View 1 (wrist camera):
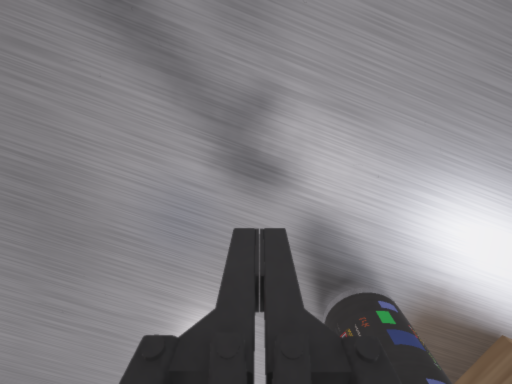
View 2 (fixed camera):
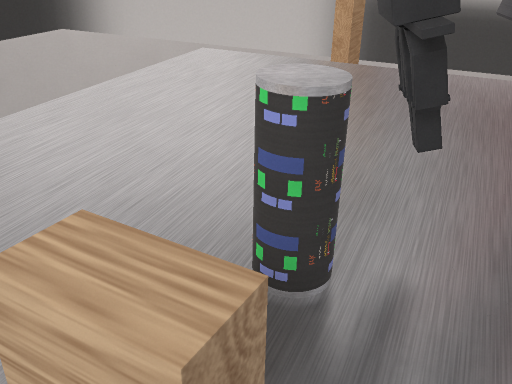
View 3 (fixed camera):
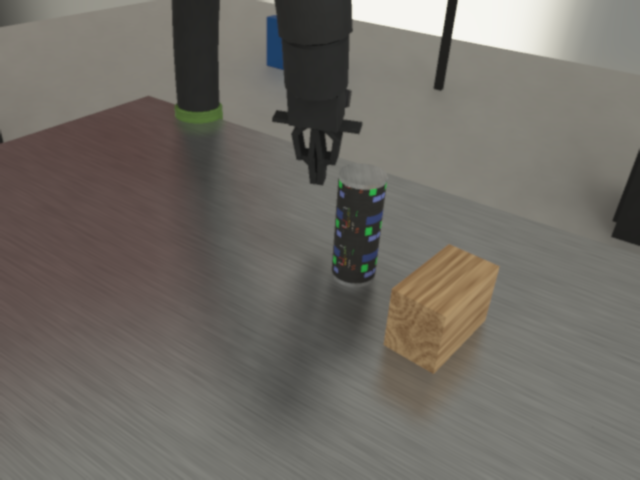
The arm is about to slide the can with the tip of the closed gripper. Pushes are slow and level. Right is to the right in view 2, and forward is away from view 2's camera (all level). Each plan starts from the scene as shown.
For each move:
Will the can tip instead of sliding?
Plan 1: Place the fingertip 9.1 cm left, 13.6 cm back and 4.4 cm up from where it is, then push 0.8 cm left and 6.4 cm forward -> Yes.
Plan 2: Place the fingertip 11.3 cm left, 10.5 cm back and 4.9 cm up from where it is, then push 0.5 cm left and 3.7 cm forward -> Yes.
